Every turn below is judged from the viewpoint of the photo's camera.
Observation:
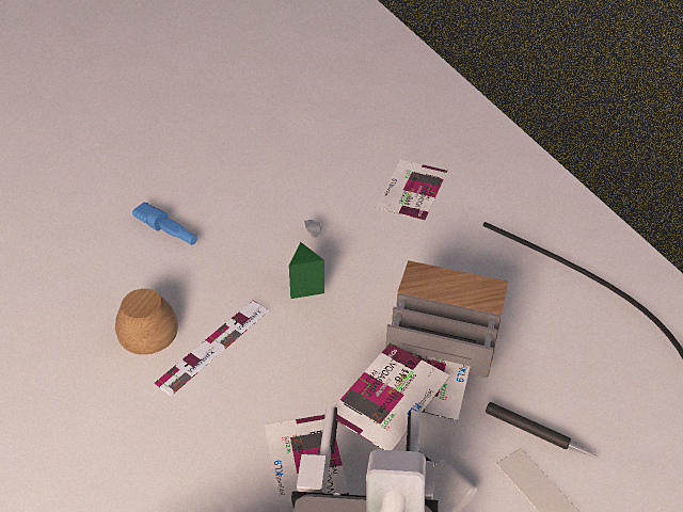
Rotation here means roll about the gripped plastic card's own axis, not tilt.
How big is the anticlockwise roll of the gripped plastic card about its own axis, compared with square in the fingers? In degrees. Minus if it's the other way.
-8
